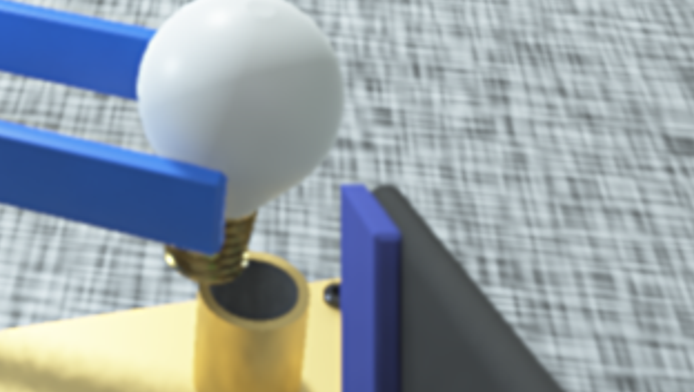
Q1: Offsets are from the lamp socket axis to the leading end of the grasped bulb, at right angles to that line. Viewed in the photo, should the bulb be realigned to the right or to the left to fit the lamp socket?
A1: Right
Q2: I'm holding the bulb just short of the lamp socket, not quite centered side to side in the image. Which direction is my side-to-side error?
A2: Leftward.
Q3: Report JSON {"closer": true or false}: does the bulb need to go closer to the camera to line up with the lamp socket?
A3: {"closer": true}
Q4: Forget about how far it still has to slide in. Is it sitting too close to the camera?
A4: No
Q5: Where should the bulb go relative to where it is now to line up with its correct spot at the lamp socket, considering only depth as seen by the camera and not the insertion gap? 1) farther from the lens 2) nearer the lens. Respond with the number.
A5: 2
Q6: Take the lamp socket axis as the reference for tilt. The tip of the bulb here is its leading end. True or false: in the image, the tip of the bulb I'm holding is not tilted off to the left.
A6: False
